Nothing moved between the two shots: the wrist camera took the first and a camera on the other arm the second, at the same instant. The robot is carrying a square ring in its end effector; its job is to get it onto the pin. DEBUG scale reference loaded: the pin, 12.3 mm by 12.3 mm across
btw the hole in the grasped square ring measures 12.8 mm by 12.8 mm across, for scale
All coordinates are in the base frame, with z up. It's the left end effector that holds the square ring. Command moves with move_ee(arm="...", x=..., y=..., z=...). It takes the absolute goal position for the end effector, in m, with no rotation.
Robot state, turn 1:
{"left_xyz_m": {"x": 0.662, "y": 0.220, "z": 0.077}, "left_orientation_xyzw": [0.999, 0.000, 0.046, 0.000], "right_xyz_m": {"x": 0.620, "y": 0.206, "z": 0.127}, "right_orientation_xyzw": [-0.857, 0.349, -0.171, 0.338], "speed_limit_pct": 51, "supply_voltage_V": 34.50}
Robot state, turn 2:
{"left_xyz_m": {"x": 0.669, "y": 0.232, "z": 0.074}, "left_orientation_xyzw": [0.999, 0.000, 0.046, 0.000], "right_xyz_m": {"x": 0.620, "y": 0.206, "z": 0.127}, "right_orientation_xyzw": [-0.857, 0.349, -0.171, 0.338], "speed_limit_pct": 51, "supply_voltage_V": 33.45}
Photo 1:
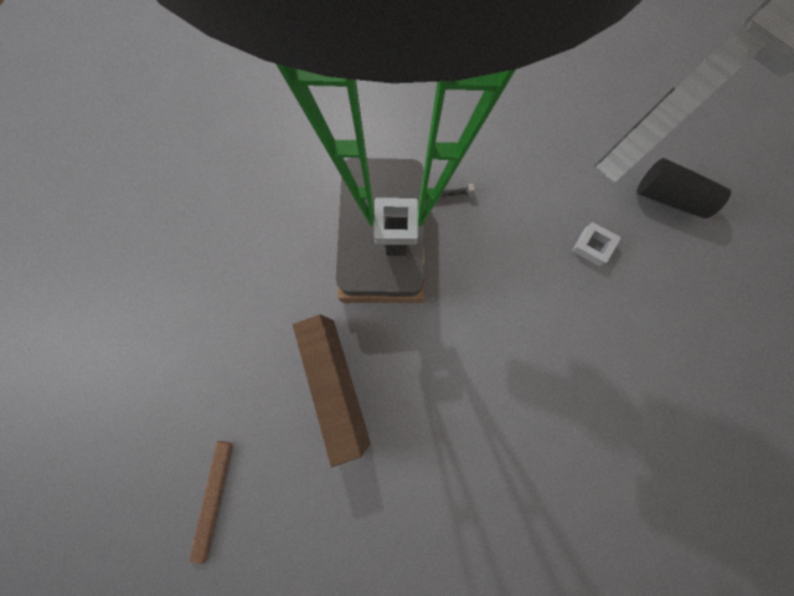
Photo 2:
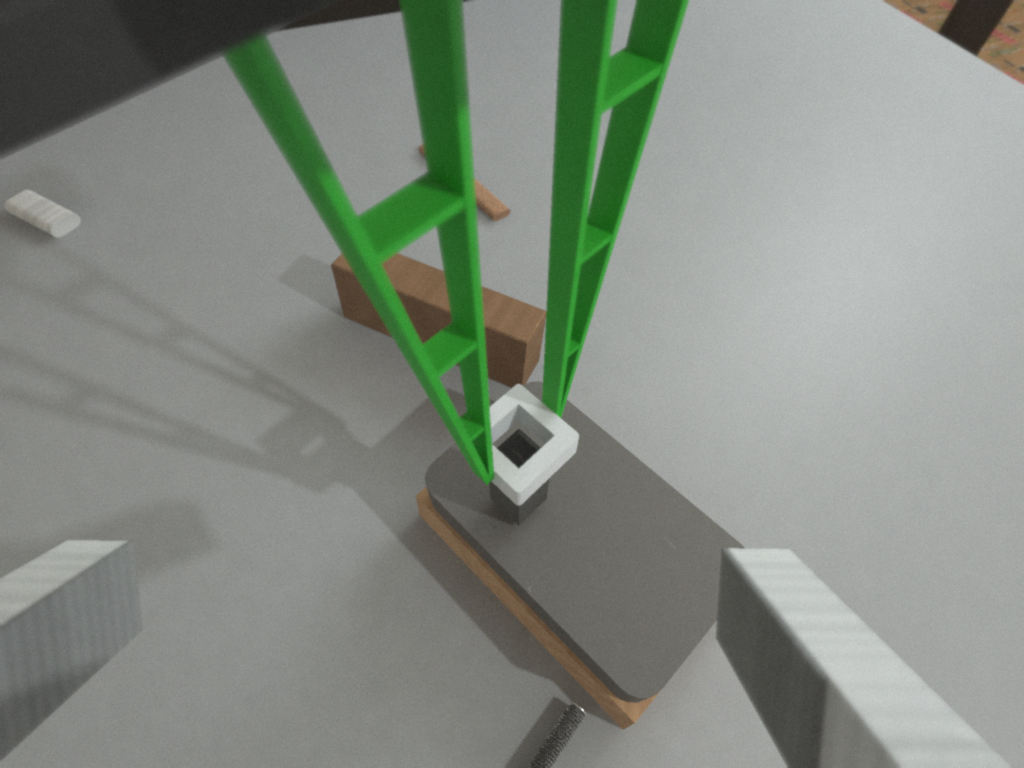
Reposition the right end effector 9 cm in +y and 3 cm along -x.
move_ee(arm="right", x=0.590, y=0.296, z=0.127)

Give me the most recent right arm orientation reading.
[-0.857, 0.349, -0.171, 0.338]

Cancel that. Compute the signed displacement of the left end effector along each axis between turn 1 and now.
{"x": 0.007, "y": 0.012, "z": -0.003}
